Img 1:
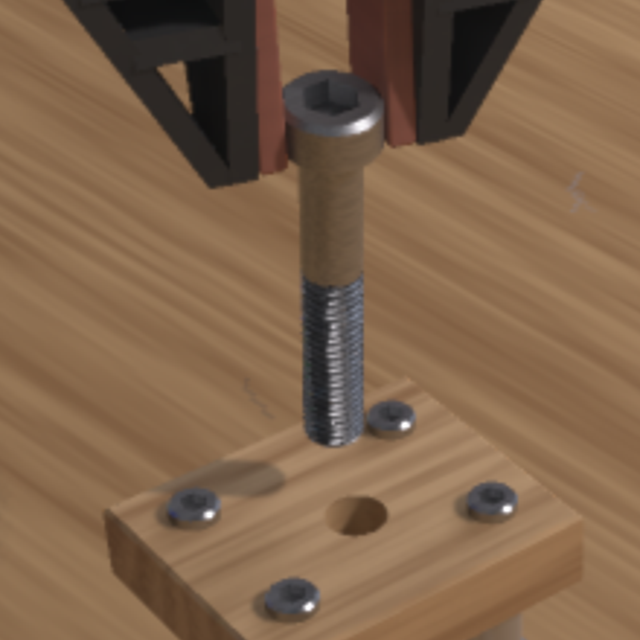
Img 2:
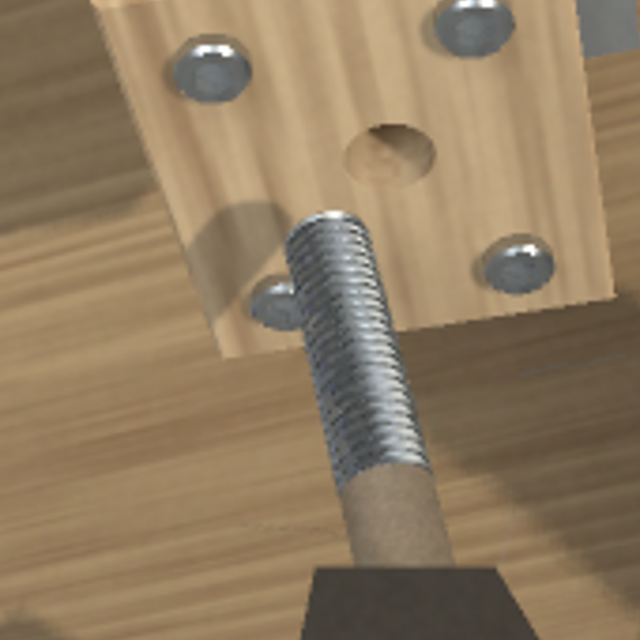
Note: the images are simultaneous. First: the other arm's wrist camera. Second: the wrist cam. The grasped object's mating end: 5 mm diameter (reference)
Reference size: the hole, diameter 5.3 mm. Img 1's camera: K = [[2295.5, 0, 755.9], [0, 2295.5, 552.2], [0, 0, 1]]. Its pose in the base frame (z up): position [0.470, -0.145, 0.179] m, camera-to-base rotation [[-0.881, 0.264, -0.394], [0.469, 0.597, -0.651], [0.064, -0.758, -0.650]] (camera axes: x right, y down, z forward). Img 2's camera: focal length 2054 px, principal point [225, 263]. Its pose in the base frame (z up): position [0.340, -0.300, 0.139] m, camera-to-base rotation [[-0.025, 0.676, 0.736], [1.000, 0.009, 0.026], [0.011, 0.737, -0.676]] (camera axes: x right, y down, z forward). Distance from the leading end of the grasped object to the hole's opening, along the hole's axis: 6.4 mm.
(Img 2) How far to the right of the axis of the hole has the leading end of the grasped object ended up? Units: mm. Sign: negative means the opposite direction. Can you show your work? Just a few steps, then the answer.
Leading end at [326, 239], hole at [389, 157]
Gap along the axis ≈ 6.4 mm
Pushed straight in, it lands at [321, 158]
Its miss has a component of 68.4 px to the left
Scale that way ≈ 17.3 px/mm
Offset = 68.4 / 17.3 = 4.0 mm
Answer: -4.0
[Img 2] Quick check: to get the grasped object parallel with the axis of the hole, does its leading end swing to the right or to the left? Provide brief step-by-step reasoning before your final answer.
Leading end at [326, 239]
20 mm back along its center line: [396, 531]
If it were straight, that would be at [344, 535]
The difference has a component of 52.6 px to the right
At about 20.32 px/mm, that's 52.6 / 20.32 = 2.6 mm
Its rear end leans asin(2.6 / 20) = 7° that way, so its leading end points to the left
Answer: right
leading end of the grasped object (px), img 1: [333, 428]
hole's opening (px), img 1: [356, 515]
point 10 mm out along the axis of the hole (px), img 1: [350, 420]
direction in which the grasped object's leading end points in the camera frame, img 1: [-0.13, 0.67, 0.73]
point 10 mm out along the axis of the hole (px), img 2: [401, 285]
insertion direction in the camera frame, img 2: [-0.01, -0.74, 0.68]
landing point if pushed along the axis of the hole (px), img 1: [337, 488]
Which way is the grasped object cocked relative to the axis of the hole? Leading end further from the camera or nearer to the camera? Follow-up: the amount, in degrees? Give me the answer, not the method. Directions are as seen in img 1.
7° further
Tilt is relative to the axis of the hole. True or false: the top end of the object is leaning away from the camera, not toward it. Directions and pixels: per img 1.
False
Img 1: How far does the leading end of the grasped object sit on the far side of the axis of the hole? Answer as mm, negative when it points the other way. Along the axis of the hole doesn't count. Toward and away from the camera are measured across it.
3.7
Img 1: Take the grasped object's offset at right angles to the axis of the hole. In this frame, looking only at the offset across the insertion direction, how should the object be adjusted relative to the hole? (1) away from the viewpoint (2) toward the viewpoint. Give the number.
2
